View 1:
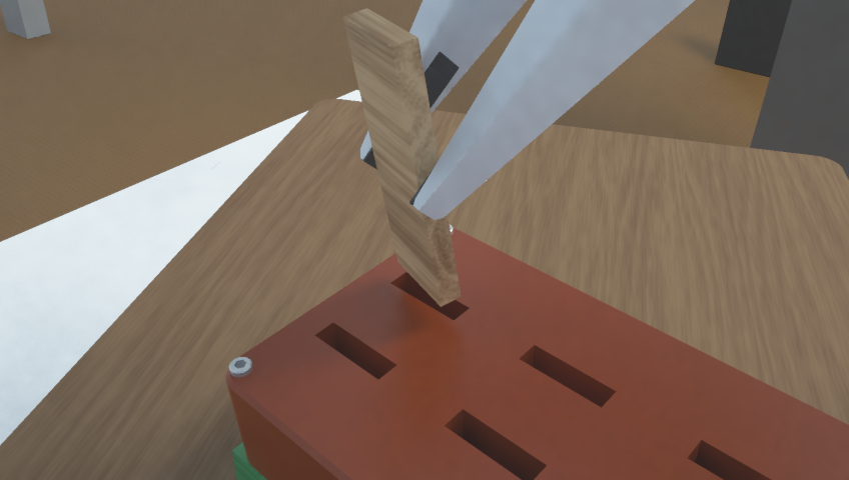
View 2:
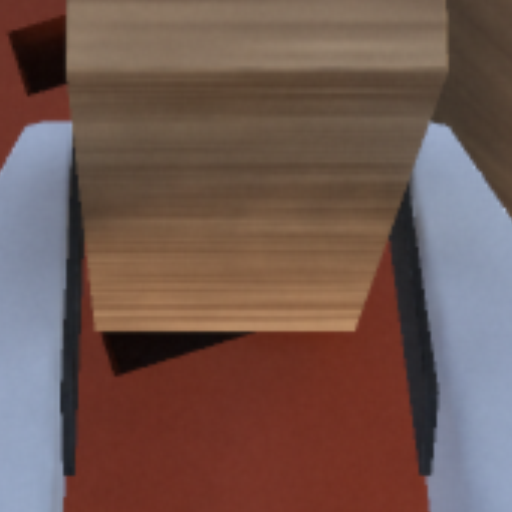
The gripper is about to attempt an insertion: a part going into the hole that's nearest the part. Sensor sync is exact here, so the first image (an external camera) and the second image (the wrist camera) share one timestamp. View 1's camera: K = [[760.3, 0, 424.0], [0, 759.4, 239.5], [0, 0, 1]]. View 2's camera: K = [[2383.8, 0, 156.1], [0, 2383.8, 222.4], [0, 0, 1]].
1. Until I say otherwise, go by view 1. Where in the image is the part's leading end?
x=428, y=279
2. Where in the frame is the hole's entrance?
x=429, y=295
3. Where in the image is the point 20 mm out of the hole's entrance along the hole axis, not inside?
x=427, y=240
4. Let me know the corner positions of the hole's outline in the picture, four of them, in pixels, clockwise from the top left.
x=390, y=283, x=406, y=271, x=469, y=308, x=453, y=320
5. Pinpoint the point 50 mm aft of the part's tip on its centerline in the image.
x=398, y=128
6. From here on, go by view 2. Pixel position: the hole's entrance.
x=225, y=305
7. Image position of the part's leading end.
x=224, y=297
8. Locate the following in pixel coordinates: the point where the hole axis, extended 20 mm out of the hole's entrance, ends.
x=223, y=279
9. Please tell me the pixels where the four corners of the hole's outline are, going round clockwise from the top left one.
x=93, y=310, x=336, y=234, x=357, y=300, x=114, y=377
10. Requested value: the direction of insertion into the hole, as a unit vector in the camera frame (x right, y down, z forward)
[0.04, 0.15, 0.99]
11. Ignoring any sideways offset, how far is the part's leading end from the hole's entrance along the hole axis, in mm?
6 mm
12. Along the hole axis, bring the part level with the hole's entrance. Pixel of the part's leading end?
x=225, y=305
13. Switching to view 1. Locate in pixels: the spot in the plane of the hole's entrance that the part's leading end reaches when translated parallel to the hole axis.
x=429, y=295
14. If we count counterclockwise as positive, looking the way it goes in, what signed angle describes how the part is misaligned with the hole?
-17°
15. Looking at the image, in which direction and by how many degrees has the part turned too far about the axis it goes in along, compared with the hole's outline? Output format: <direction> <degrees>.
clockwise 17
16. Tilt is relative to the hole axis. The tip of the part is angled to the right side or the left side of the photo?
It is angled to the right side.
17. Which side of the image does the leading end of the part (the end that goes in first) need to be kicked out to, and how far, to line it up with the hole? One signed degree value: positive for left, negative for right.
7°
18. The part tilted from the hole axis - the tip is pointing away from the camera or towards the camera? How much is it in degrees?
away, 1°
